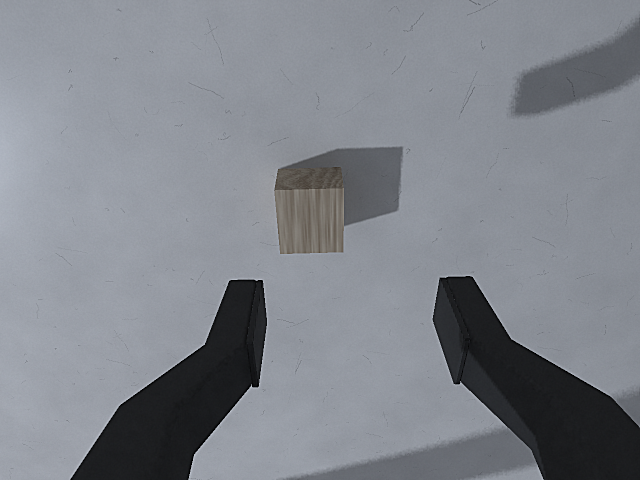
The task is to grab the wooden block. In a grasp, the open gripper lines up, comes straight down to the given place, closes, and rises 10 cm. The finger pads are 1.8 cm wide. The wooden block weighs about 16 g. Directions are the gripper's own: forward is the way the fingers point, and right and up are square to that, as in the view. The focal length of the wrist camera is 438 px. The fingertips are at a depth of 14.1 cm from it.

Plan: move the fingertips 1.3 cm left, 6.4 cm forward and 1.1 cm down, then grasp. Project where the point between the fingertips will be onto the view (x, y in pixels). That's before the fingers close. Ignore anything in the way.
(311, 227)

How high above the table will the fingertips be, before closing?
2.9 cm

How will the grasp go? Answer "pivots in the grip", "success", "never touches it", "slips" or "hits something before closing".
never touches it

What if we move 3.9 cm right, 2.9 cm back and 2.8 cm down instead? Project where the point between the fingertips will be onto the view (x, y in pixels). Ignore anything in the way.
(484, 431)

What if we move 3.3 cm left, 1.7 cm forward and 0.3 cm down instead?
(255, 278)

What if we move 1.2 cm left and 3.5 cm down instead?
(314, 373)

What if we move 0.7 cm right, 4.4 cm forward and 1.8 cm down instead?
(358, 264)
